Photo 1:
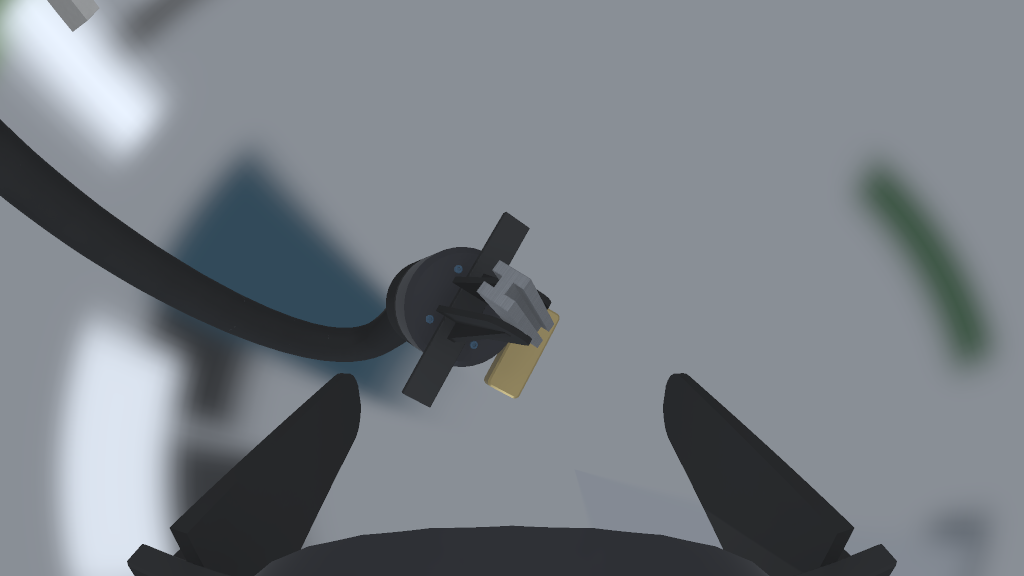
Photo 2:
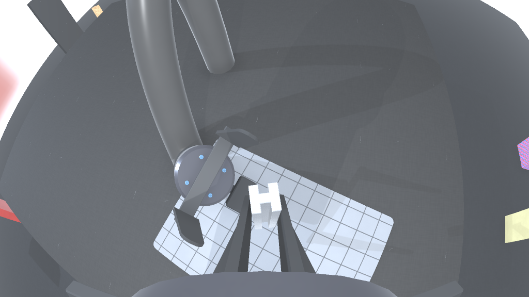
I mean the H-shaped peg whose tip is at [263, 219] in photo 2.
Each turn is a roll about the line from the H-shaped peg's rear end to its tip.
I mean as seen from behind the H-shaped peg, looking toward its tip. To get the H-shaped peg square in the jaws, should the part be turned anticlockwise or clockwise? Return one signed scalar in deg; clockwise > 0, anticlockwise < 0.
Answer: 8
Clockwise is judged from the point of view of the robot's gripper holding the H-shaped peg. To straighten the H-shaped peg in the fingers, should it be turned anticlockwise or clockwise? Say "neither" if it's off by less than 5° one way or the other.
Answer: Clockwise
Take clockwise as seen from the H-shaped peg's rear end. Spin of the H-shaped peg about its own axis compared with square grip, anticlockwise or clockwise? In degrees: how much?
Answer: Anticlockwise, 8°
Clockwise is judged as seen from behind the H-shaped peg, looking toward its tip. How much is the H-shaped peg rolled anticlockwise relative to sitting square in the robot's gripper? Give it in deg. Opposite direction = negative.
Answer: 8
